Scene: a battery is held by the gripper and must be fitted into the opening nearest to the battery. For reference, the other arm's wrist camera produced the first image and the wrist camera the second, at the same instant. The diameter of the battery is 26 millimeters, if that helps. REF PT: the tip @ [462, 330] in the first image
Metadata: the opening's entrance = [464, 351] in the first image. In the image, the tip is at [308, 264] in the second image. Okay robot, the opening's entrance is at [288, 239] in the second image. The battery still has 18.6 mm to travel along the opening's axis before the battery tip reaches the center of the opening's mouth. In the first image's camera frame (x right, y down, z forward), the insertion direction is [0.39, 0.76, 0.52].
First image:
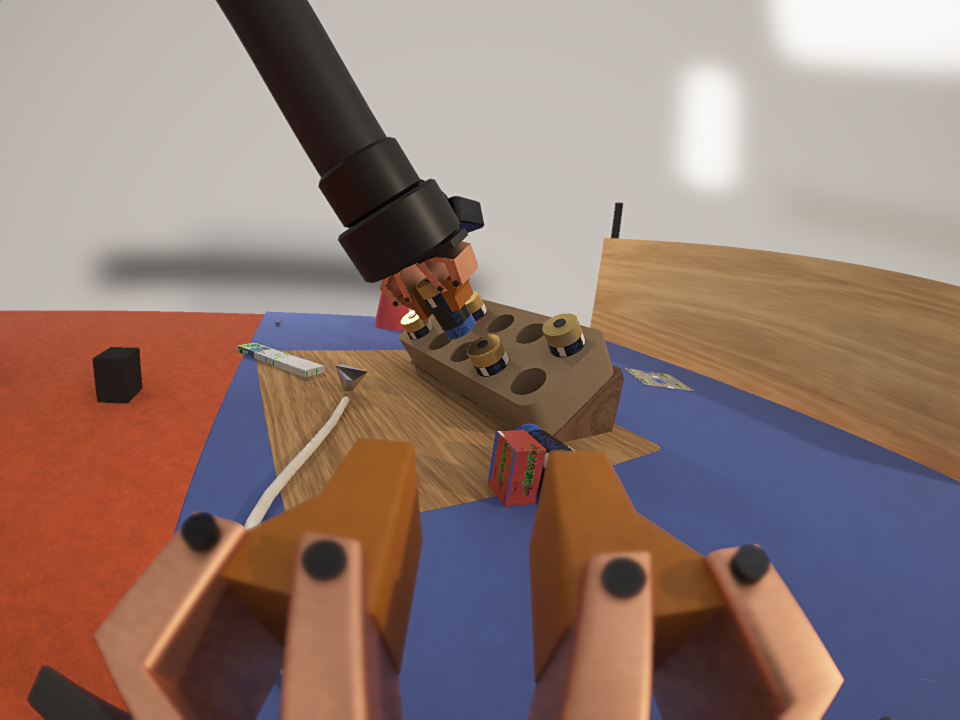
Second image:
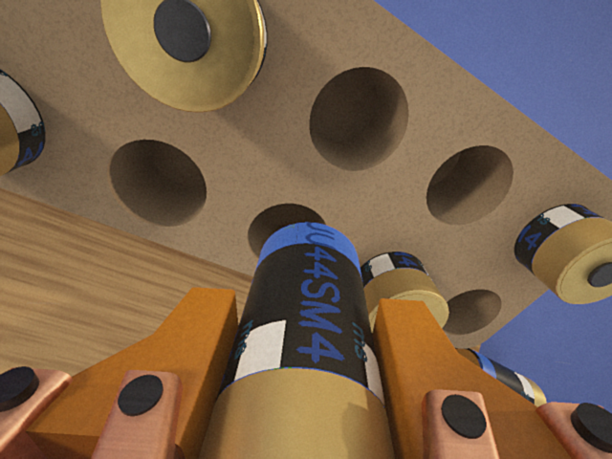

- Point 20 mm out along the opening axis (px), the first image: [454, 332]
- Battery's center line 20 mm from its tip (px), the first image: [449, 310]
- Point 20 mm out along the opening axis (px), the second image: [290, 281]
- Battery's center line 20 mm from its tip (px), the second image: [305, 323]
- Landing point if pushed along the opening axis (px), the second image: [304, 228]
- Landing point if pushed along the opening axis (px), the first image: [471, 347]
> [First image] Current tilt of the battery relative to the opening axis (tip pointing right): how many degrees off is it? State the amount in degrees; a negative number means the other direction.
4
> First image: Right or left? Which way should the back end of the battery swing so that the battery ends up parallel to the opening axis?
Right
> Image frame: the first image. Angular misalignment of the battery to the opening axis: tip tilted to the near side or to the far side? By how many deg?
5° to the near side
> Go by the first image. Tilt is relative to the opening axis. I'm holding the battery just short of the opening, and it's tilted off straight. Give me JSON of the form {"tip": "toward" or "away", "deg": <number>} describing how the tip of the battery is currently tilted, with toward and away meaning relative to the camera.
{"tip": "toward", "deg": 5}
